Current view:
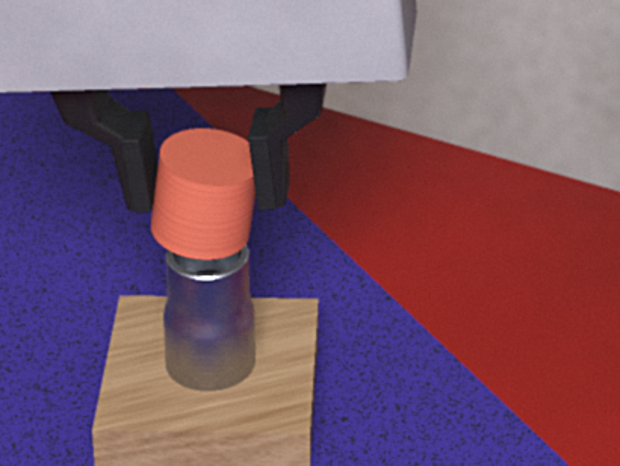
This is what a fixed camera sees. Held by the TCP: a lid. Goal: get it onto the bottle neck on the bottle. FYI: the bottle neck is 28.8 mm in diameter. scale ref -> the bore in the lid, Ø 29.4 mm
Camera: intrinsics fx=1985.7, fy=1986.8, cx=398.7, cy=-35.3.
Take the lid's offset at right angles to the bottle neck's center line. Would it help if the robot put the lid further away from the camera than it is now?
Yes
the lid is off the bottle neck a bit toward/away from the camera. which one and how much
toward, 11.5 mm
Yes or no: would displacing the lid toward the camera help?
No
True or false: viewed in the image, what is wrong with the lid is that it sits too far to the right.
False
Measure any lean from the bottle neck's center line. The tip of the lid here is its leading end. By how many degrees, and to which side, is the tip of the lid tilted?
8° to the left
